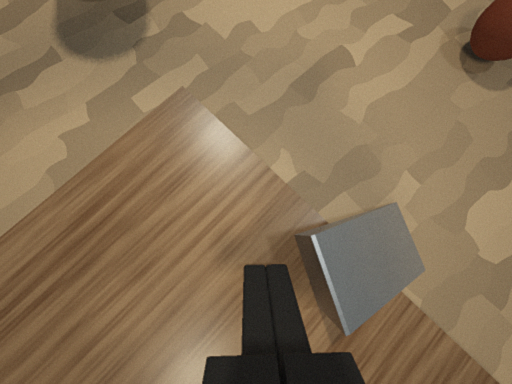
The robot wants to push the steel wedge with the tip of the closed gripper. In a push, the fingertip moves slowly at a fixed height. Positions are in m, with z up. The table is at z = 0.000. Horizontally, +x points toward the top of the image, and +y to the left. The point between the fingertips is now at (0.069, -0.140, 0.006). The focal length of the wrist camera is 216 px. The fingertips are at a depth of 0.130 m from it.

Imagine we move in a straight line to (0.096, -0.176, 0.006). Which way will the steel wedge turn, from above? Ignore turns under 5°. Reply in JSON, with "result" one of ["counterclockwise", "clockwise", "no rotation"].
{"result": "clockwise"}
